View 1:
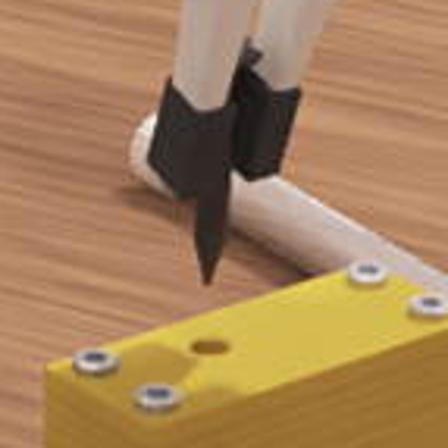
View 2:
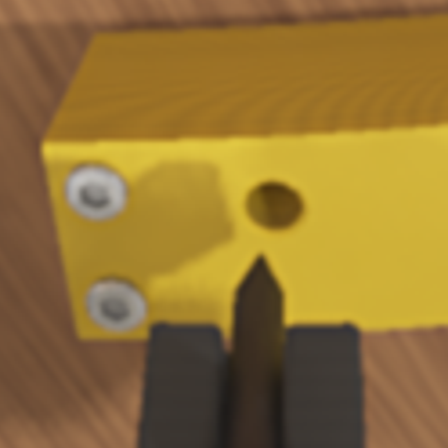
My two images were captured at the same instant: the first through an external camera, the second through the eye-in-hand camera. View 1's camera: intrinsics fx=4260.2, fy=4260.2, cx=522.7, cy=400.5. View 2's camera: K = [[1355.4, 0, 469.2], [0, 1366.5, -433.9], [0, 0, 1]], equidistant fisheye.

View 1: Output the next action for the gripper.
Swing the gripped item's back end 3° to the left, pivoting on its tip. Move the gripped item 0.6 mm to the right. Then guide it straight in.
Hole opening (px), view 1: (209, 344)
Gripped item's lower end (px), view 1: (206, 286)
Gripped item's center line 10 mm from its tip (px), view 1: (211, 226)
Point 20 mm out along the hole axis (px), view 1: (212, 226)
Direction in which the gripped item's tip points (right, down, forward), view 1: [-0.10, 0.89, 0.45]
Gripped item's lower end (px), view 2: (261, 255)
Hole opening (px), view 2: (273, 208)
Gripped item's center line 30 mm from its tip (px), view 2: (253, 437)
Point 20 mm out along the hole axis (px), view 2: (263, 304)
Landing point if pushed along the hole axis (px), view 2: (266, 209)
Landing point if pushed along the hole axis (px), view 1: (205, 346)
